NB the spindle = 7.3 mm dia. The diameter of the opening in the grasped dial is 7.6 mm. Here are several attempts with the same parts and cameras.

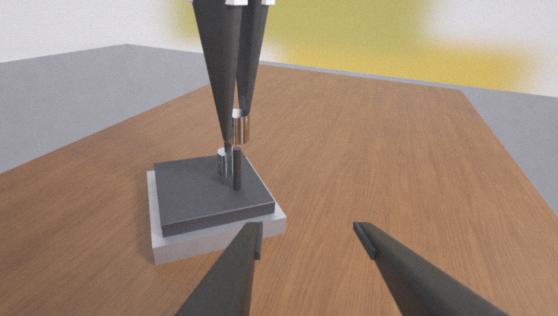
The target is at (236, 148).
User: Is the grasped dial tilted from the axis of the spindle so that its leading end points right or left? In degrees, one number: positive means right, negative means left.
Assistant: 0
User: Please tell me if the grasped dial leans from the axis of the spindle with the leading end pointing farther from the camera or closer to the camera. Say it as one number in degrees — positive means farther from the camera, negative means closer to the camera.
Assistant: 0
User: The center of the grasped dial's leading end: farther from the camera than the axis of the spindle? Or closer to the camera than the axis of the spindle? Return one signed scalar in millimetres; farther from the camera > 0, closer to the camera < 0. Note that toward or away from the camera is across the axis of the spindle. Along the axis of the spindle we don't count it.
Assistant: 0

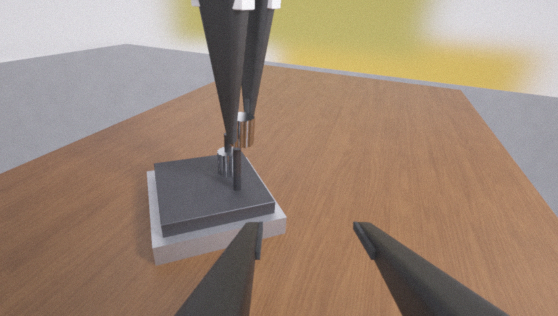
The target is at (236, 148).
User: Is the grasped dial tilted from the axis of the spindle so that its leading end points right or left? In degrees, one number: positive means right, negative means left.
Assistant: -2
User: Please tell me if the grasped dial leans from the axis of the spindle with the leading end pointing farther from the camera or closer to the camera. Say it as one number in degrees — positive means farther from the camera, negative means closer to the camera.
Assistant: 1
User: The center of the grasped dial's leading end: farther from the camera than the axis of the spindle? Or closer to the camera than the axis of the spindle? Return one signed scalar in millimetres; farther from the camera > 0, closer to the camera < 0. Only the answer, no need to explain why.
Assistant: -1

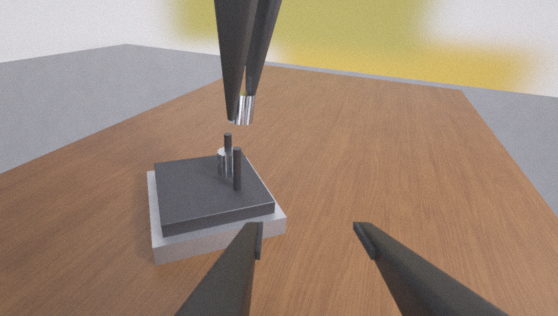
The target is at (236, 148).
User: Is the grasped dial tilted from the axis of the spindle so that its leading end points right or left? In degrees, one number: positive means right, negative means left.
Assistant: -6
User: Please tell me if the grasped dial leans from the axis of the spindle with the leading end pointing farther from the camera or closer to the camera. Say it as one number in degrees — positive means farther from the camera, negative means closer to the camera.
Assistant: -5
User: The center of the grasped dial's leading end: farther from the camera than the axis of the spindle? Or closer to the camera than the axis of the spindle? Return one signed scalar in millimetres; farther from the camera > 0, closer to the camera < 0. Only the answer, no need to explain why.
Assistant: 6

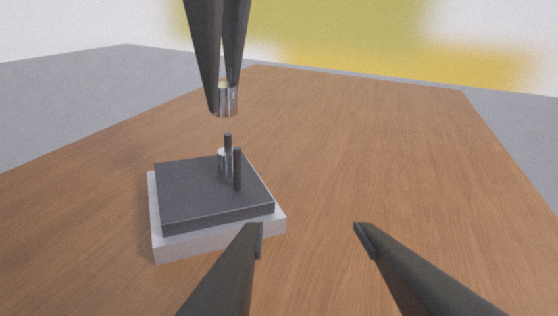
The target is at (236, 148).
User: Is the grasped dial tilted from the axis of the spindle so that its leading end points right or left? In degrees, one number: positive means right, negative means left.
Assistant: 0
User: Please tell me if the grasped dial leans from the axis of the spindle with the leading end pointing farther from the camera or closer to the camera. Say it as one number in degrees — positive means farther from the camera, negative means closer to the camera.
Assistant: 0
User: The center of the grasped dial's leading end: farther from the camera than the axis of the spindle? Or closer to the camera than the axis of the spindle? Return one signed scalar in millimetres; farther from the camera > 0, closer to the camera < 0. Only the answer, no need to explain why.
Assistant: 4

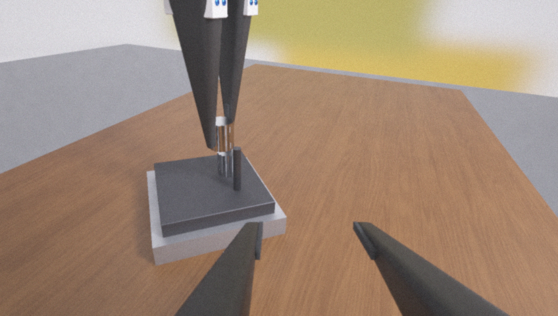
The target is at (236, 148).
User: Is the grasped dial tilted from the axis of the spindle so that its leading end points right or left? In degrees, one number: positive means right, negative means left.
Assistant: 0
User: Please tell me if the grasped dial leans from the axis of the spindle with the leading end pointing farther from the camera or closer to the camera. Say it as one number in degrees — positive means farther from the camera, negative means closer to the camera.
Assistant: 0
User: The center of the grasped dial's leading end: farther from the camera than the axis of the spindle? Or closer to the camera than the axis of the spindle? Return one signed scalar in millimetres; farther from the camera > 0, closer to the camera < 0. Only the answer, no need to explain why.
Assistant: 2

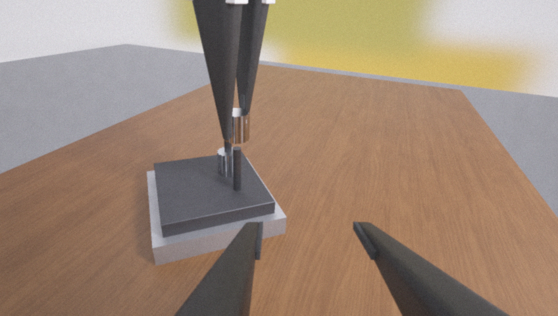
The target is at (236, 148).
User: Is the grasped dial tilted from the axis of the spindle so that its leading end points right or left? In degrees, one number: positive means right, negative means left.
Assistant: 0
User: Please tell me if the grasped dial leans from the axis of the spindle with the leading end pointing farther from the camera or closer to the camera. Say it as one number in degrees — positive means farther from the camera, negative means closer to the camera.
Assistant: 0
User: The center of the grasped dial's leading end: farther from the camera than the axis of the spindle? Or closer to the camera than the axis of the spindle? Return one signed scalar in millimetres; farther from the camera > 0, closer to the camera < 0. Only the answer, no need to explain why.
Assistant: 0

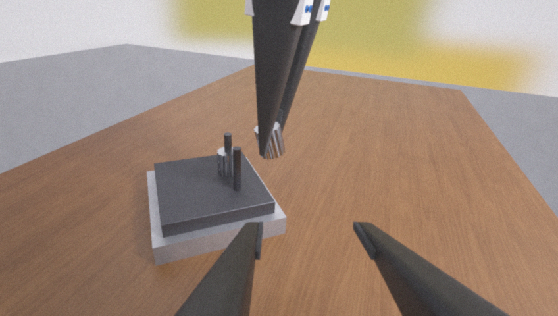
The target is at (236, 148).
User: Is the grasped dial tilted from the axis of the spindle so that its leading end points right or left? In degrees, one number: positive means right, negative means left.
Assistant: 15
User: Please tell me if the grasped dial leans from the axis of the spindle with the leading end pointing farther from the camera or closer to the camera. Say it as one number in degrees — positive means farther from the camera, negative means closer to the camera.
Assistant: 2
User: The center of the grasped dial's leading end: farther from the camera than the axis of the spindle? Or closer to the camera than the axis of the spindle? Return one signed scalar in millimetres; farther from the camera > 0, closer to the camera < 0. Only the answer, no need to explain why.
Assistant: -12

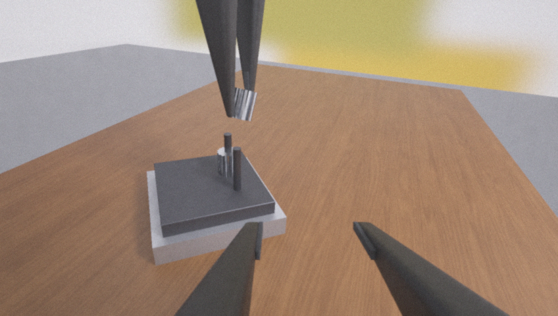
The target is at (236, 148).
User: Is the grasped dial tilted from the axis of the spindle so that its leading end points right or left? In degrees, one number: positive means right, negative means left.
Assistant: -13
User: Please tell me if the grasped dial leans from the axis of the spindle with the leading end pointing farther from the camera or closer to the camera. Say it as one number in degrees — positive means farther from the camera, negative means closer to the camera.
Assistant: -16
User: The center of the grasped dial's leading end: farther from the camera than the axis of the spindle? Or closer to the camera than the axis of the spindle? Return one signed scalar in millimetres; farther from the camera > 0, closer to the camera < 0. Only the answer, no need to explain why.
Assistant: 4
